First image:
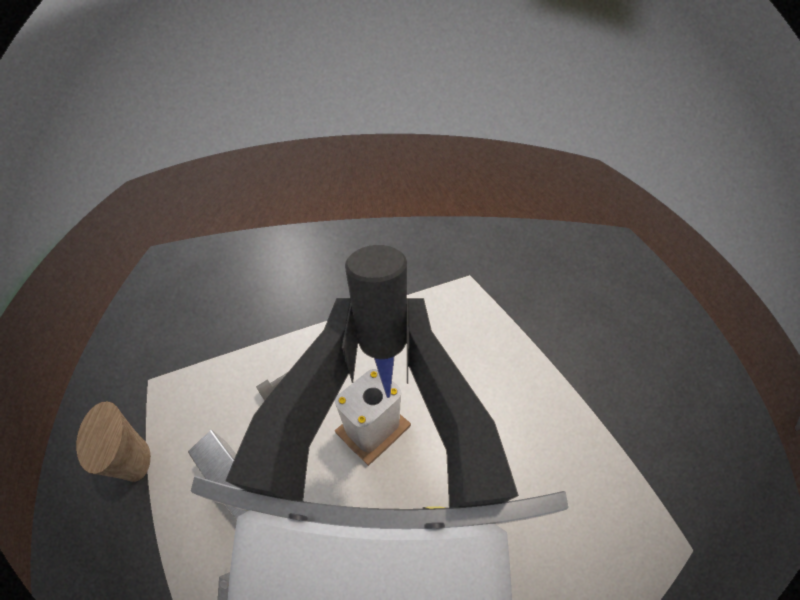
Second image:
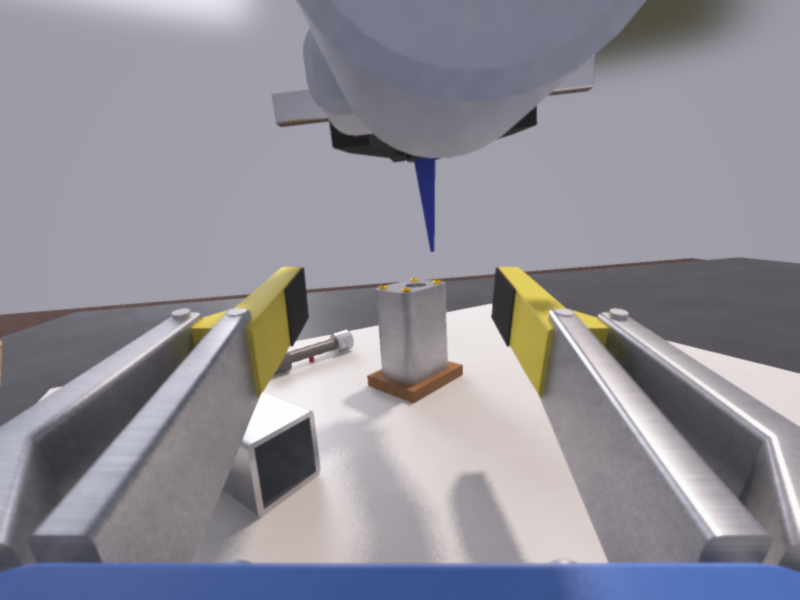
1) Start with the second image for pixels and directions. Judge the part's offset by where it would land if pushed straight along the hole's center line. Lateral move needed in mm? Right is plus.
-10.9 mm
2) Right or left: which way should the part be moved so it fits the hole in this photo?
left
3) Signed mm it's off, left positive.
-10.9 mm
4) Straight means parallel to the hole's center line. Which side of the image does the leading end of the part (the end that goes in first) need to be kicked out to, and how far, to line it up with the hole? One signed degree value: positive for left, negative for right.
2°
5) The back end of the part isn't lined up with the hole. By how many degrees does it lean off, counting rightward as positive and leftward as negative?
-2°
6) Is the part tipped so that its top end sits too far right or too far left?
left
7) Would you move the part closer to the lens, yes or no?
No
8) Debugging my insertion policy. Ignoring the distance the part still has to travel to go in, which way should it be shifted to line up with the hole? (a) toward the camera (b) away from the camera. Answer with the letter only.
b
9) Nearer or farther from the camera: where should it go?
farther
